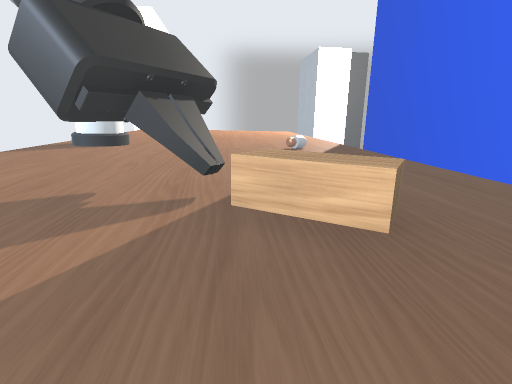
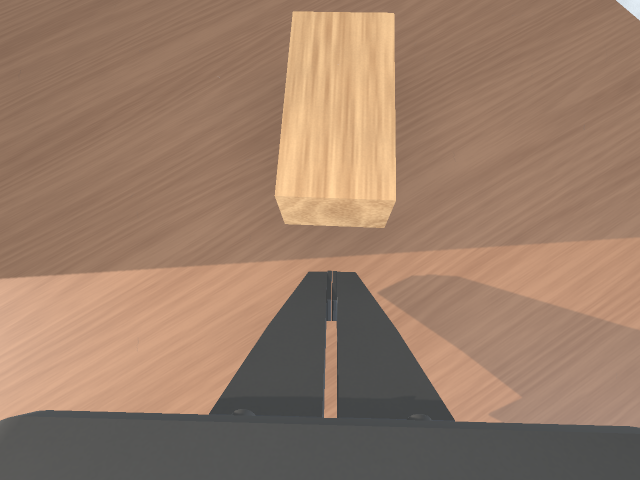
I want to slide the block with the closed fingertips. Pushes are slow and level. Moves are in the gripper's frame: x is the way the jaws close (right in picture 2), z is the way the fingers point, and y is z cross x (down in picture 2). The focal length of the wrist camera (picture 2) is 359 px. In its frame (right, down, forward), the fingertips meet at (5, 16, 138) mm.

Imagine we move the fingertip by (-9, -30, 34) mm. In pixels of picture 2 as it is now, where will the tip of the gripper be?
(310, 174)

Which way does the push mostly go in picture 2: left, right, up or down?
up

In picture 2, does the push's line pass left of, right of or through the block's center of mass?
Left of it

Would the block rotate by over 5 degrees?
Yes
